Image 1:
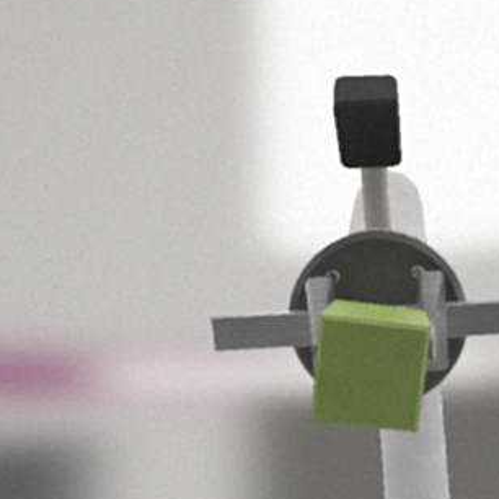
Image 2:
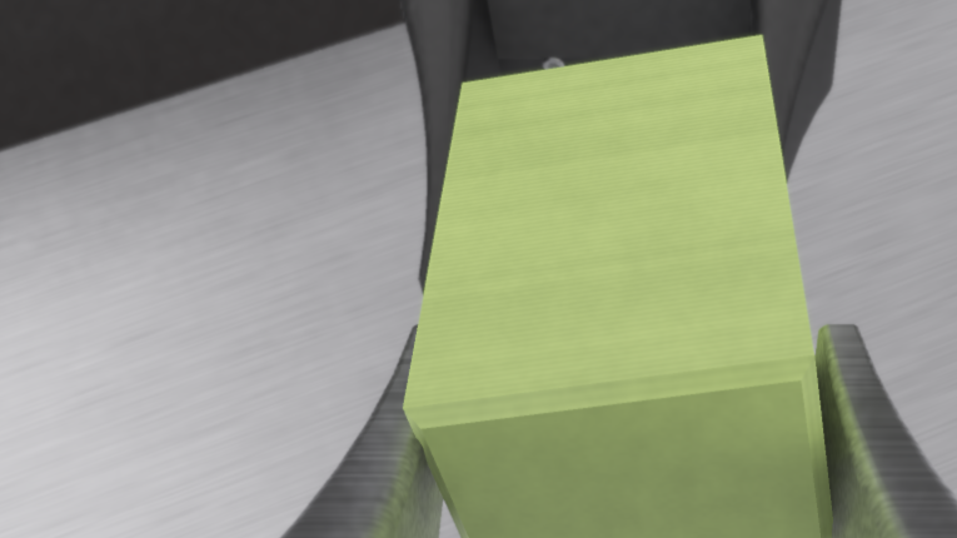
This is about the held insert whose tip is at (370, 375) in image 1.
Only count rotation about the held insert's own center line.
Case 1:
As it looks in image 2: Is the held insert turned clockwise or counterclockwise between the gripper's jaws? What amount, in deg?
10° counterclockwise
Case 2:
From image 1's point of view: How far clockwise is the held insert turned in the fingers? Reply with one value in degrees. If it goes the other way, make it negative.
10
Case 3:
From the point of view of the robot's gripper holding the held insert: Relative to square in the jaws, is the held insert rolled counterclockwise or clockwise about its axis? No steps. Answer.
Counterclockwise
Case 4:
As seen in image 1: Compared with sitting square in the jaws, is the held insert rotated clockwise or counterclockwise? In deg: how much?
10° clockwise
